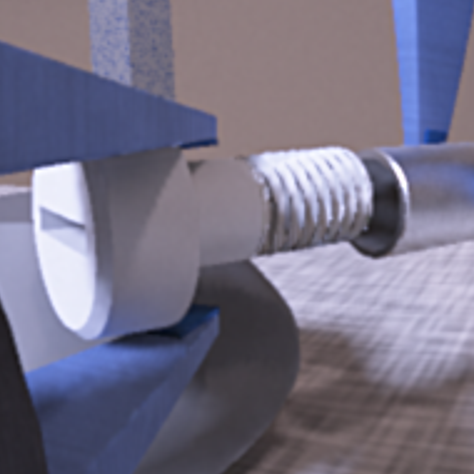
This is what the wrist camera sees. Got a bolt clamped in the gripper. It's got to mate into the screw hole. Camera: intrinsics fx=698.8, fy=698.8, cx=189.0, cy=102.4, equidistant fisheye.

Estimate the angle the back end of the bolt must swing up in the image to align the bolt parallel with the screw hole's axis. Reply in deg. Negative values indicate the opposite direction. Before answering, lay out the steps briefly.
Leading end at (342, 194)
50 mm back along its center line: (117, 222)
If it were straight, that would be at (114, 214)
The difference has a component of 8.7 px down in the image
At about 5.77 px/mm, that's 8.7 / 5.77 = 1.5 mm
Its back end leans asin(1.5 / 50) = 2° that way, so its leading end points up in the image
Answer: 2
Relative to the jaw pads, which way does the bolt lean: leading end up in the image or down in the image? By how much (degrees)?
up, 2 deg
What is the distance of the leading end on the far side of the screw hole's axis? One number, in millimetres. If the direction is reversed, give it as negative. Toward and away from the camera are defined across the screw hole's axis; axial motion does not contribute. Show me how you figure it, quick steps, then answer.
Leading end at (342, 194), screw hole at (369, 204)
Gap along the axis ≈ 10.4 mm
Pushed straight in, it lands at (379, 190)
Its miss has a component of 12.1 px toward the camera
Scale that way ≈ 2.98 px/mm
Offset = 12.1 / 2.98 = 4.1 mm
Answer: -4.1
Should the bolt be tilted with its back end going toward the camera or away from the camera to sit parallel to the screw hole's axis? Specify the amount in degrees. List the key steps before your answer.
If it were straight, the bolt would be seen about 51° from end-on
It's seen about 50° from end-on
Its back end leans 51 - 50 = 1° toward the camera, so its leading end points away from the camera
Answer: away, 1 deg
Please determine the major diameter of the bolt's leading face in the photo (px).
87 px
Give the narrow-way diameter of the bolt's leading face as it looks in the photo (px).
55 px
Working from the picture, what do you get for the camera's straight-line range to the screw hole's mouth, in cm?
15.6 cm
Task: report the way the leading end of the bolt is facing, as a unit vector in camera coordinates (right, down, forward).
[0.88, -0.03, 0.47]
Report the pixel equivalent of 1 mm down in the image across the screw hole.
4.5
